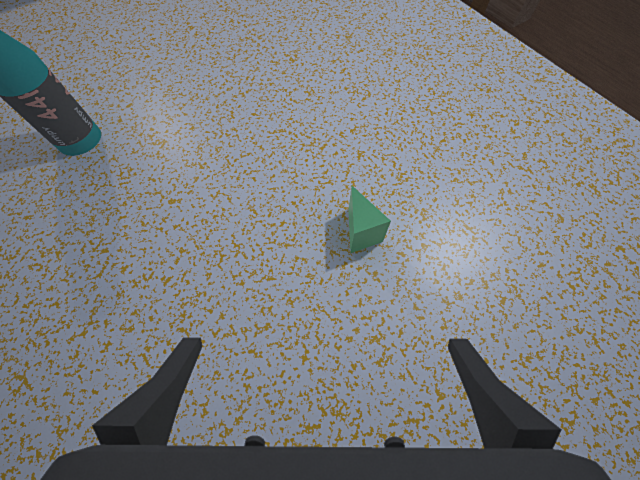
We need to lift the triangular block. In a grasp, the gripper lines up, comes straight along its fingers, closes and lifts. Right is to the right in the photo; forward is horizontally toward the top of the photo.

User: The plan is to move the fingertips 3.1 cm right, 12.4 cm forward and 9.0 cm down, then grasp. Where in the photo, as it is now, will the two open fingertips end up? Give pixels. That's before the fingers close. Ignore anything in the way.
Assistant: (300, 201) and (422, 201)

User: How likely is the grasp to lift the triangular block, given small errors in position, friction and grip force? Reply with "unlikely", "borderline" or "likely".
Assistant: unlikely

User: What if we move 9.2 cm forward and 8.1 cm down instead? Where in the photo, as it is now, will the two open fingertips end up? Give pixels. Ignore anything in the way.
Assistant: (257, 230) and (390, 230)

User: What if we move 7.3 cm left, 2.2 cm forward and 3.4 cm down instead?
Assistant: (93, 308) and (280, 308)

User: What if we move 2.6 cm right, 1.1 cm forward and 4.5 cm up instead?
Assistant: (243, 279) and (584, 279)

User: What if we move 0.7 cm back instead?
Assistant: (198, 359) and (451, 360)
